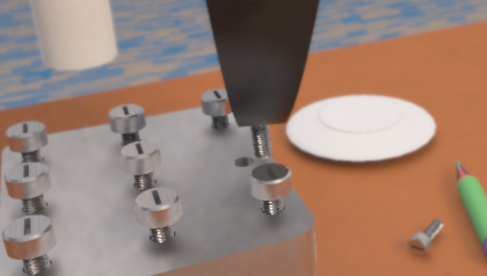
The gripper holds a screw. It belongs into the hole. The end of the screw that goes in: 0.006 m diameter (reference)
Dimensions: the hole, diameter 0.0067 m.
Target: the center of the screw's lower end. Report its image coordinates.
[263, 154]

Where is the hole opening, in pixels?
[243, 161]

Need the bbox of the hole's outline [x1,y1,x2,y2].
[233, 157, 254, 166]

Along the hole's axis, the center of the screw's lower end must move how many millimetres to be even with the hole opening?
1.8 mm

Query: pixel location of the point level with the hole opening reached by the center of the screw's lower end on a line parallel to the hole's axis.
[263, 159]

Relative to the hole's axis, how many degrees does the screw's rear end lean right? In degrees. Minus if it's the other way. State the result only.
-2

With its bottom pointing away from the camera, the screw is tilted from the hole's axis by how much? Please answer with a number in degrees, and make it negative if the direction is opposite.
5

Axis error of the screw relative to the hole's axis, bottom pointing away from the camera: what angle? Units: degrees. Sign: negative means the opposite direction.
5

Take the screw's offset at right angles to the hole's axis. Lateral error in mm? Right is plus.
6.3 mm

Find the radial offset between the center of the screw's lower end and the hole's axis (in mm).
6.3 mm
